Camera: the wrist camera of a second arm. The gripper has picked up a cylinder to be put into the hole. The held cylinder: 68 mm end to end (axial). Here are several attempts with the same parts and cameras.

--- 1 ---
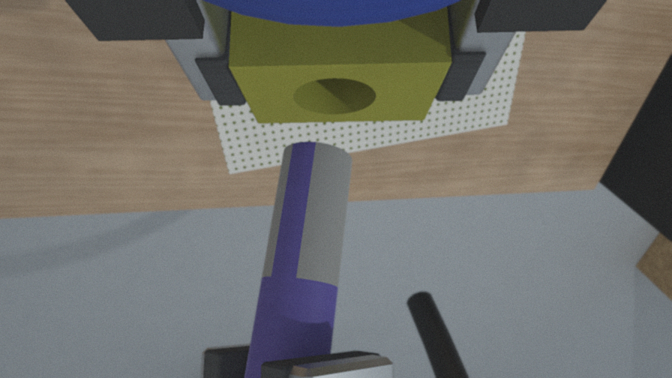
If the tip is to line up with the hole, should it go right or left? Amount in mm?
5.0 mm right

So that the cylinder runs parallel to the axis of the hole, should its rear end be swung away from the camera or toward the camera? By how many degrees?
6° away

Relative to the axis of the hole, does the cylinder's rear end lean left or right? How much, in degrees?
7° left

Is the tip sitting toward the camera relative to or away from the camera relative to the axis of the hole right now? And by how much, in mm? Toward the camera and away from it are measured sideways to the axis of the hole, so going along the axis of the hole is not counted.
4.0 mm toward
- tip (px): (317, 157)

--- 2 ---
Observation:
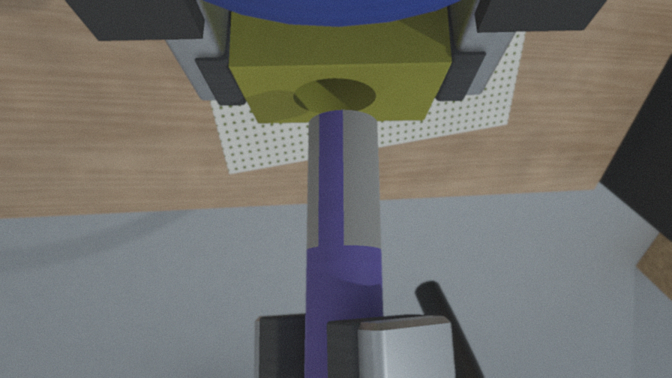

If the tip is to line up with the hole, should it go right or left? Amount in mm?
2.3 mm left

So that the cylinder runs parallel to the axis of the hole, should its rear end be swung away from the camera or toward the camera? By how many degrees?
2° away

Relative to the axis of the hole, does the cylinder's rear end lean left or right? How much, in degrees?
1° left

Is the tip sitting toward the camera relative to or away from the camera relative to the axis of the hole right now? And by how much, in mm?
6.0 mm toward
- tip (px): (342, 125)

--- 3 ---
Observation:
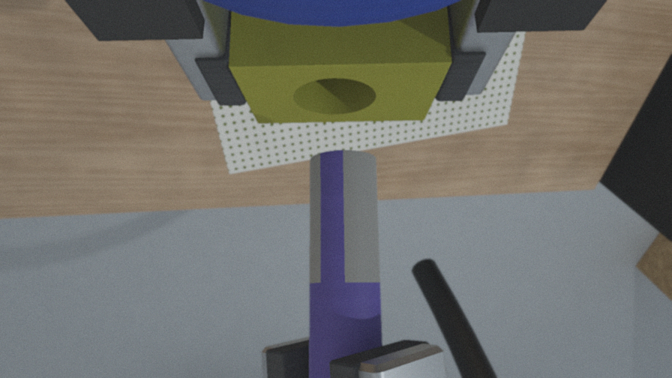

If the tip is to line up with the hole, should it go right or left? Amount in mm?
2.2 mm left

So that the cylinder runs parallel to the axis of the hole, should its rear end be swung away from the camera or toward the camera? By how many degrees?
0°

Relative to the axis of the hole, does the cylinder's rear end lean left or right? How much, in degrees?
0°

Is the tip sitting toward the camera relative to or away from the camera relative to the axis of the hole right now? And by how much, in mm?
1.5 mm away
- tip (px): (343, 160)

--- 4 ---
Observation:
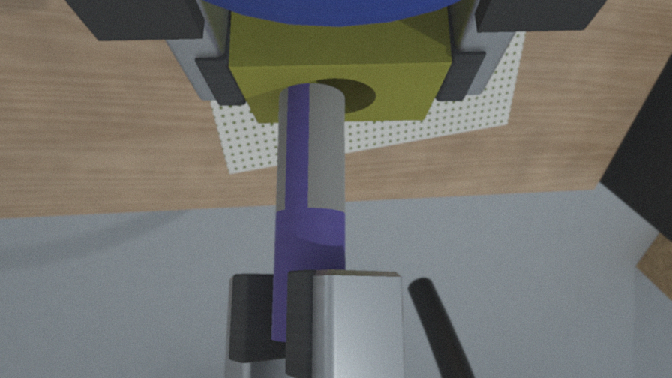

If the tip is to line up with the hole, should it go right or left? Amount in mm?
6.8 mm right

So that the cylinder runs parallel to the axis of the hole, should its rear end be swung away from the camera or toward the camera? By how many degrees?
0°

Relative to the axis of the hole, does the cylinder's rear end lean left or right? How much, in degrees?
1° left

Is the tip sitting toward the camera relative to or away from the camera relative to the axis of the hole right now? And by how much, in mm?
0.5 mm toward
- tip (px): (312, 98)

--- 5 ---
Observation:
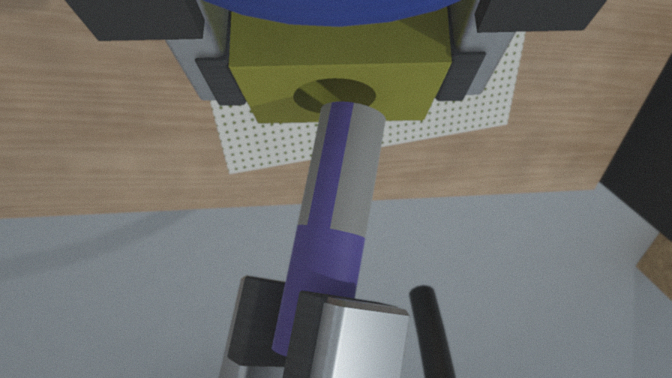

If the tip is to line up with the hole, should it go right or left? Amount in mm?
5.5 mm left

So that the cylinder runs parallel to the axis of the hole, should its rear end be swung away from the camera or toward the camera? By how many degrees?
2° toward

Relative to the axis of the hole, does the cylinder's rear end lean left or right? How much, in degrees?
11° left

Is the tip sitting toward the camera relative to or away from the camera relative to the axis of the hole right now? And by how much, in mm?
0.3 mm toward
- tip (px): (353, 115)

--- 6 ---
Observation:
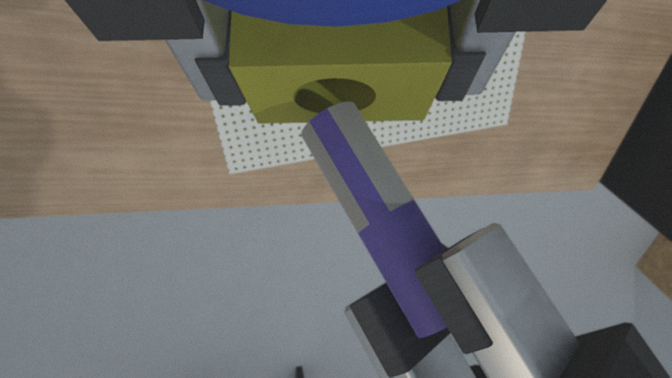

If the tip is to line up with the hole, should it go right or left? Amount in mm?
2.0 mm right

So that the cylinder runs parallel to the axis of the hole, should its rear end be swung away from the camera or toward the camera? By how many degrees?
1° away

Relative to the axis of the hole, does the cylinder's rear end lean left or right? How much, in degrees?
29° right

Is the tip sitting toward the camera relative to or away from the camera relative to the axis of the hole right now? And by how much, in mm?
6.4 mm away
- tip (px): (328, 121)

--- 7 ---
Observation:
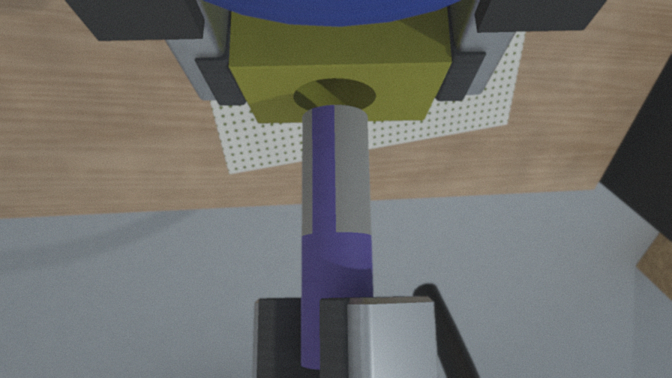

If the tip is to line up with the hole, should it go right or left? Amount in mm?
0.0 mm

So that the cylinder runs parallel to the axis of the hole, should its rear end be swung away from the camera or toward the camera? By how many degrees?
0°

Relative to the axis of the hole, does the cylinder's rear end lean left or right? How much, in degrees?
0°

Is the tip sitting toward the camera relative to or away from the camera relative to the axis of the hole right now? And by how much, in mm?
0.0 mm
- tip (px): (334, 118)

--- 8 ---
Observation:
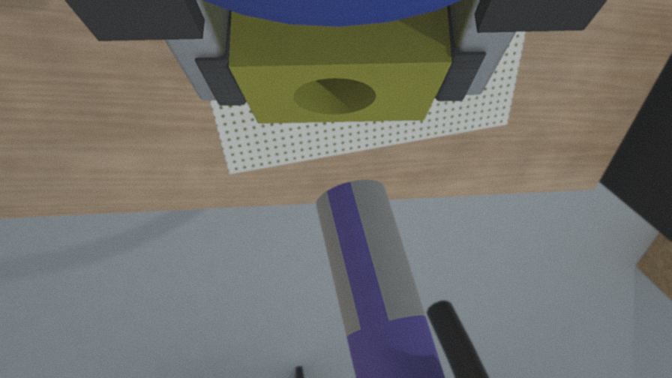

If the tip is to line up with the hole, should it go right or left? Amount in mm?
4.1 mm left

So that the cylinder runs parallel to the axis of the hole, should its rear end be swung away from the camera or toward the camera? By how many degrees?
13° away

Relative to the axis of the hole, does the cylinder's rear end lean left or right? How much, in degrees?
13° right

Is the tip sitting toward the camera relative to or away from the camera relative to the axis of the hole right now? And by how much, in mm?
4.3 mm toward
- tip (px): (350, 197)
